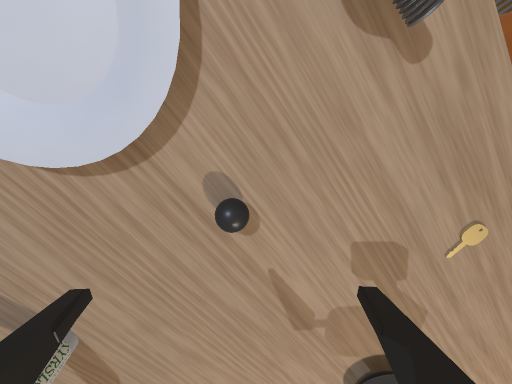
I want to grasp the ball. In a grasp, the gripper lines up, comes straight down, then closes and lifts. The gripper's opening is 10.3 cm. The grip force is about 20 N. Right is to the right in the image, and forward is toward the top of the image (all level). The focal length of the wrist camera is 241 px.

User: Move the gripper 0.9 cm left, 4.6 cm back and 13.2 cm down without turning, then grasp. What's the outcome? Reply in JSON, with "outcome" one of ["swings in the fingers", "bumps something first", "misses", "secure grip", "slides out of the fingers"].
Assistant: {"outcome": "slides out of the fingers"}

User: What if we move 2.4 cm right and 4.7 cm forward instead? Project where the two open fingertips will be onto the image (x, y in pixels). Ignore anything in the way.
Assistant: [129, 178] and [456, 178]

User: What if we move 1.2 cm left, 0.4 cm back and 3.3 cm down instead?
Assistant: [108, 249] and [307, 248]

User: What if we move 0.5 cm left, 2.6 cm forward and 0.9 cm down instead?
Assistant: [73, 224] and [346, 223]
